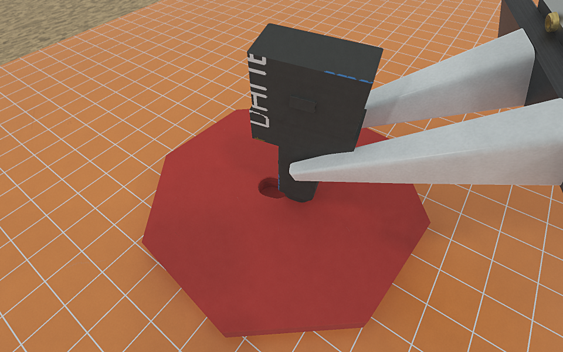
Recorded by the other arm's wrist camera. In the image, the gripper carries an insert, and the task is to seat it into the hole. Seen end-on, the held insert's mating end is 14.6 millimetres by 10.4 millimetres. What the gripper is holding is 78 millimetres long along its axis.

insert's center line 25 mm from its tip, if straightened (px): [298, 158]
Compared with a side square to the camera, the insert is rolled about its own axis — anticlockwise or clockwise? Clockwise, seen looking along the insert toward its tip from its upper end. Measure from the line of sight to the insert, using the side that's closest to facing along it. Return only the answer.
clockwise
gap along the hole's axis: 1 mm
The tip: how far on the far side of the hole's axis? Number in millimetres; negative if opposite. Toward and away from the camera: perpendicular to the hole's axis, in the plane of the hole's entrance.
-5
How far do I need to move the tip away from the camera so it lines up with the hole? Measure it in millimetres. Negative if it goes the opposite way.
5
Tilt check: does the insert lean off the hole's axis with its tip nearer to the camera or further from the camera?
further
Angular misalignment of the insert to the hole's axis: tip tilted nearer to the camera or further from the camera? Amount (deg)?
7° further
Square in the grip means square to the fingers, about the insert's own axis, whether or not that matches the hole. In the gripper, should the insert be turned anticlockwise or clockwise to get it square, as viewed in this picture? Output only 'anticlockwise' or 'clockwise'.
anticlockwise
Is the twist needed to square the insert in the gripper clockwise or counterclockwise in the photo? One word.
counterclockwise
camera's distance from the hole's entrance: 14.7 cm
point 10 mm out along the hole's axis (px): [272, 174]
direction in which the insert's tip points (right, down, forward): [-0.01, 0.55, 0.84]
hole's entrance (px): [273, 187]
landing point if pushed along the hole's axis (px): [297, 193]
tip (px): [297, 192]
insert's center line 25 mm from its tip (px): [301, 163]
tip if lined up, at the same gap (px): [273, 186]
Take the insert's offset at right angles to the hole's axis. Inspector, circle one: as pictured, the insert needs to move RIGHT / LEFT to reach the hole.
Left
